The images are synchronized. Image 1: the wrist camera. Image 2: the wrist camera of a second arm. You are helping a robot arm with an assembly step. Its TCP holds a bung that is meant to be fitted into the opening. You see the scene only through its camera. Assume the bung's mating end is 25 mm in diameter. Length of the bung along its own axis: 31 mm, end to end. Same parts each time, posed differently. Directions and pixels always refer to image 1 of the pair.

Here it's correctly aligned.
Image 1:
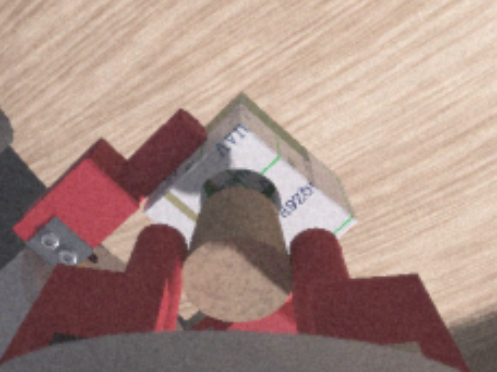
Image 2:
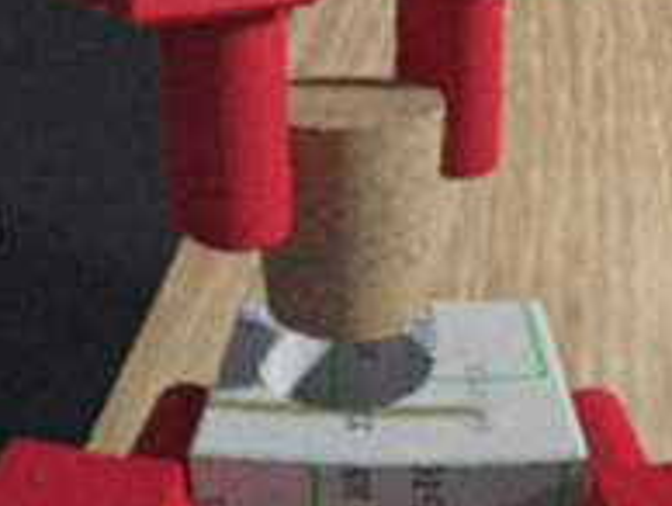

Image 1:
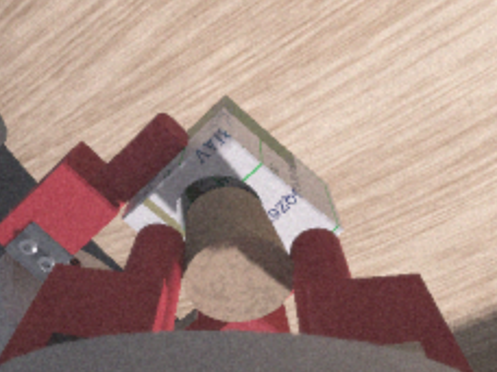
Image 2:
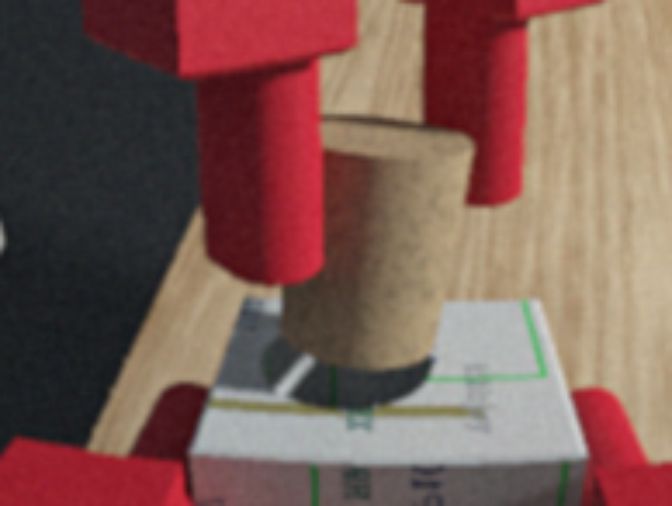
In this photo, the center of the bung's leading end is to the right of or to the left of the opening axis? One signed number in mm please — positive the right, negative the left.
2
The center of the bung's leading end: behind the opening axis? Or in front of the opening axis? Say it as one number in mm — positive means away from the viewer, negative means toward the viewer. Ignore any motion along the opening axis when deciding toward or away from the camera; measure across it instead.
0
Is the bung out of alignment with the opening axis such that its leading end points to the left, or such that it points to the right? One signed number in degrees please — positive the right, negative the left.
-8
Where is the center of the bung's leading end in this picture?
[226, 221]

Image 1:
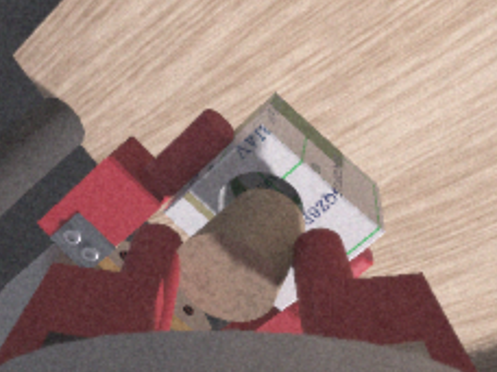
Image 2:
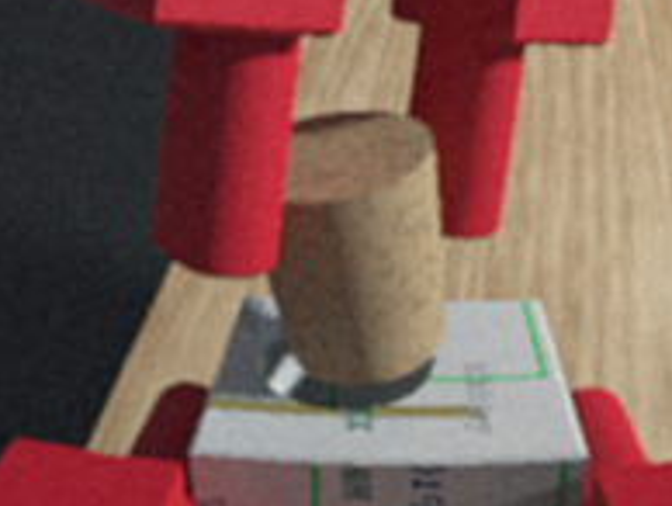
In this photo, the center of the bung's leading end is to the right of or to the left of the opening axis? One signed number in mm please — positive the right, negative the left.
3
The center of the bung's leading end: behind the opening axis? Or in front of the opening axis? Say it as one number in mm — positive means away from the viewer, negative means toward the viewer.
1
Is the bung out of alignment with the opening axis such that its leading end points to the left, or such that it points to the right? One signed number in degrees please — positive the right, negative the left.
11
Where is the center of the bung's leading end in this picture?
[266, 223]

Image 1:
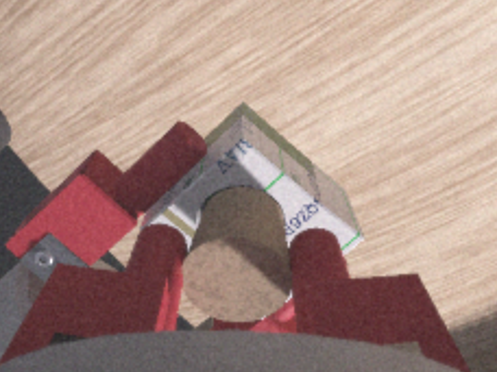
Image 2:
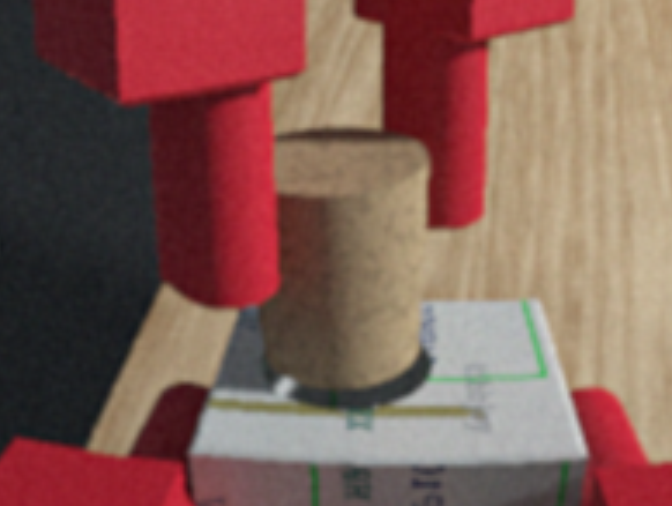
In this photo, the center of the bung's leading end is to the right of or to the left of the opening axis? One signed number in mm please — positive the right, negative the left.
1
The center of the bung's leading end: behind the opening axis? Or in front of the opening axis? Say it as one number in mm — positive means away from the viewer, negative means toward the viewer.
-2
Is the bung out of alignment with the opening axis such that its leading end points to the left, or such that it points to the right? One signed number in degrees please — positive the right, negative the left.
3
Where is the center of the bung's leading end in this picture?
[243, 221]

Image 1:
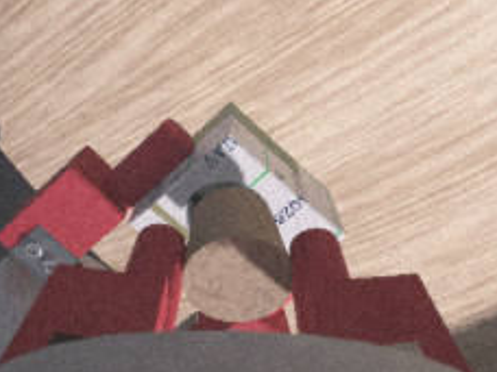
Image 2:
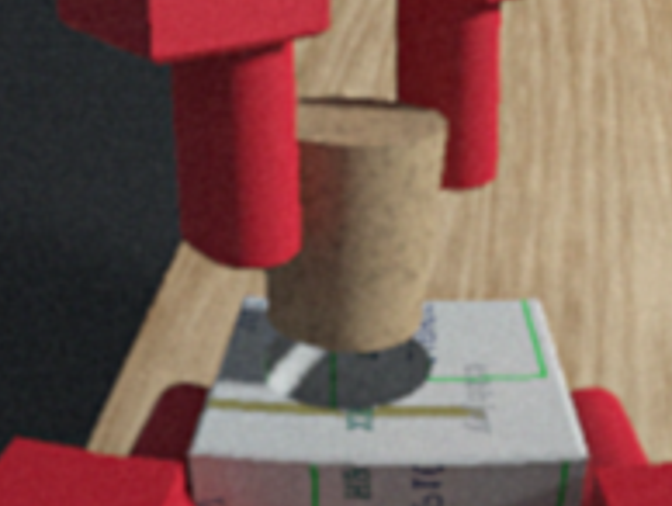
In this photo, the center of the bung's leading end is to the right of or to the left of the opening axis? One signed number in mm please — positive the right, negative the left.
2
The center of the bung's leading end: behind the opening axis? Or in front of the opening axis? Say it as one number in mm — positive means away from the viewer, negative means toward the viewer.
-3
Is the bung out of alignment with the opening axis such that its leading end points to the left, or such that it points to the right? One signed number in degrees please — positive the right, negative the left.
-3
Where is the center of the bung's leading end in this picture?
[232, 221]
